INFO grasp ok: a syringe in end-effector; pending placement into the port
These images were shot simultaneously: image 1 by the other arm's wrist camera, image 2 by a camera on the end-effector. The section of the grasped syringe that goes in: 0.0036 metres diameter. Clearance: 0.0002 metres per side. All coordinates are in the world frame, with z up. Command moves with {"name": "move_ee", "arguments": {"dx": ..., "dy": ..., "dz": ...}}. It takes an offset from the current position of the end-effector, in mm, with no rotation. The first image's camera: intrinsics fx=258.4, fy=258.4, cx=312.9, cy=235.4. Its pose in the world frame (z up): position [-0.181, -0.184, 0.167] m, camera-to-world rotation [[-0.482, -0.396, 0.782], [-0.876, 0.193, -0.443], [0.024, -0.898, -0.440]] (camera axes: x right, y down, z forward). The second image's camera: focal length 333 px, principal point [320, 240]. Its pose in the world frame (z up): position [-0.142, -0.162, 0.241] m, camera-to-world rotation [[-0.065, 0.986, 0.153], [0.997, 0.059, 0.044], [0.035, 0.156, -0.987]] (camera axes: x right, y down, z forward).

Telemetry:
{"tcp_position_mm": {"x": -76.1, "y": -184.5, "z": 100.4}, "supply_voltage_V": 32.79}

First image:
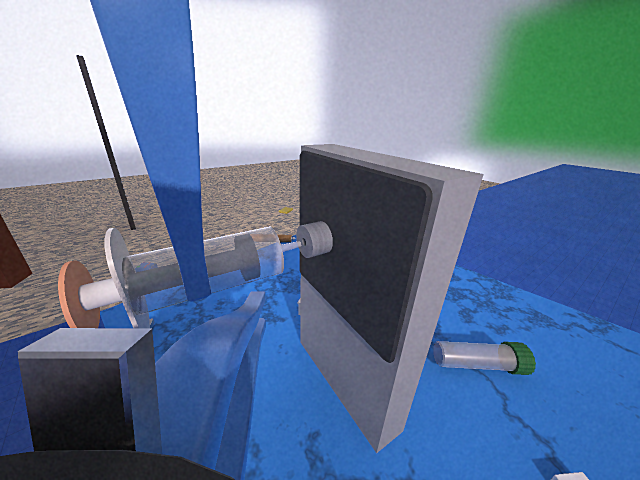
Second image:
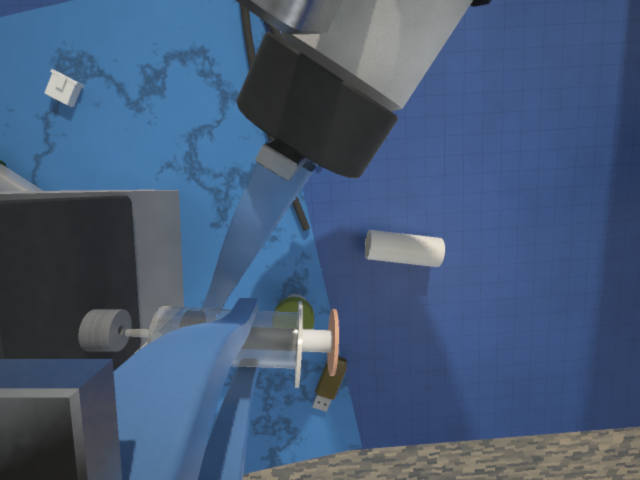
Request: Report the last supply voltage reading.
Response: 32.79 V
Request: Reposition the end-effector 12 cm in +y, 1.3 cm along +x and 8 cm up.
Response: {"name": "move_ee", "arguments": {"dx": 13.0, "dy": 120.0, "dz": 80.0}}
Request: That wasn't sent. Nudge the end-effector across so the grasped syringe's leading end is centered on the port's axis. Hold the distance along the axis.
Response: {"name": "move_ee", "arguments": {"dx": -1.8, "dy": -0.1, "dz": 1.6}}
